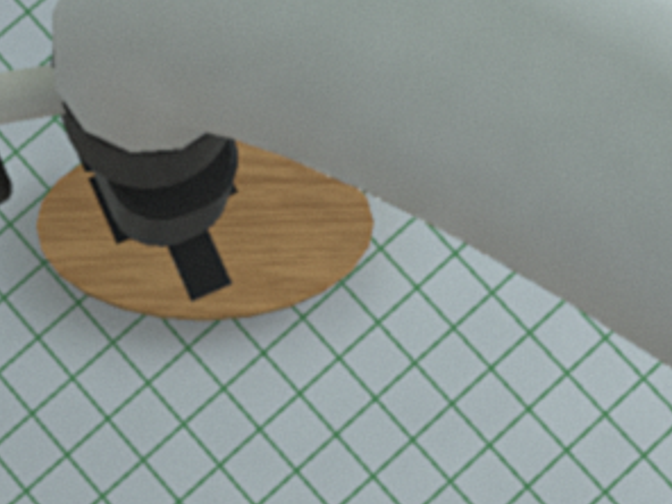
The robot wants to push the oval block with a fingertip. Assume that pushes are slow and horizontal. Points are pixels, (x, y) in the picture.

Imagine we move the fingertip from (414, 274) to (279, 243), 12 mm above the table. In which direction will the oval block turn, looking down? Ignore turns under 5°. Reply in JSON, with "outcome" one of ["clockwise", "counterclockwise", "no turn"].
{"outcome": "no turn"}
